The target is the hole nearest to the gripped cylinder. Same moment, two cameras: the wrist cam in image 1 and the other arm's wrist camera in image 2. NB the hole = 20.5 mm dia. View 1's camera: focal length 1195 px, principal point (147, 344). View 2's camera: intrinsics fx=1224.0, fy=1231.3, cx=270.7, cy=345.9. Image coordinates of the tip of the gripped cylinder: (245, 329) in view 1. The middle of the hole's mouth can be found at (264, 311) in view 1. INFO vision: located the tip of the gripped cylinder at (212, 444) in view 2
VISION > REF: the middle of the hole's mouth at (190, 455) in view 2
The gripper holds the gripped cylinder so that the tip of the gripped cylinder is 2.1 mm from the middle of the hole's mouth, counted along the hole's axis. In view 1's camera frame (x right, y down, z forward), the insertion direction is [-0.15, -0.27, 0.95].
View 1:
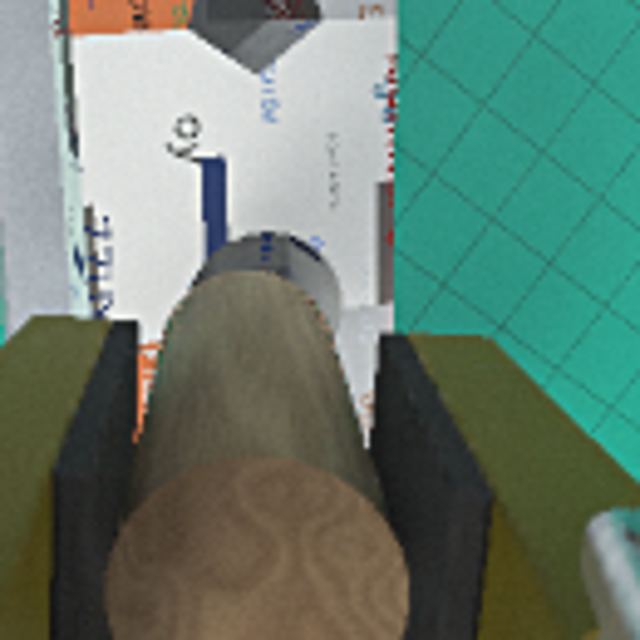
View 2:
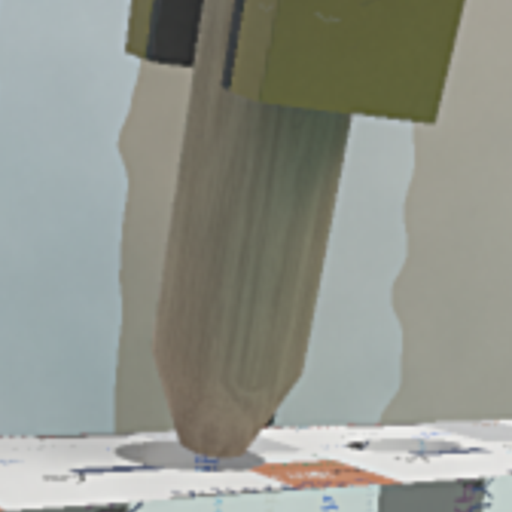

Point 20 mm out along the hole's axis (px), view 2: (200, 306)

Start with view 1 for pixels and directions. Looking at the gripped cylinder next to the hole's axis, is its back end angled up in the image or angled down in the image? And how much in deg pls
1° up

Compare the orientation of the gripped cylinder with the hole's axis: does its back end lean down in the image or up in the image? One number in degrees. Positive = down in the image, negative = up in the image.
-1

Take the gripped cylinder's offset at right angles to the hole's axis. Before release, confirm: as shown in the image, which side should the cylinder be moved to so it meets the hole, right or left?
Right

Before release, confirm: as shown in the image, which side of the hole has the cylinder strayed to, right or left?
Left
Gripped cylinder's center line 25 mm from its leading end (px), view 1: (247, 388)

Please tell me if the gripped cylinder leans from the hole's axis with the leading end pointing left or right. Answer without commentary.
Right
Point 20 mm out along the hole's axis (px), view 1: (307, 355)
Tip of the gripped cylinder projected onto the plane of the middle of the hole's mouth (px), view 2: (211, 459)
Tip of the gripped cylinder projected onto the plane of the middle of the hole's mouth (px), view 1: (241, 325)
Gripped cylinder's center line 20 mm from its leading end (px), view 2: (237, 299)

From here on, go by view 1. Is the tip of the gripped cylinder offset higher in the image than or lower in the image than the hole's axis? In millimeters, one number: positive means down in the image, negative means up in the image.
+2

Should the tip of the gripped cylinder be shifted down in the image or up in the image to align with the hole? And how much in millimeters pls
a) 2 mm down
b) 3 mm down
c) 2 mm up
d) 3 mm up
c
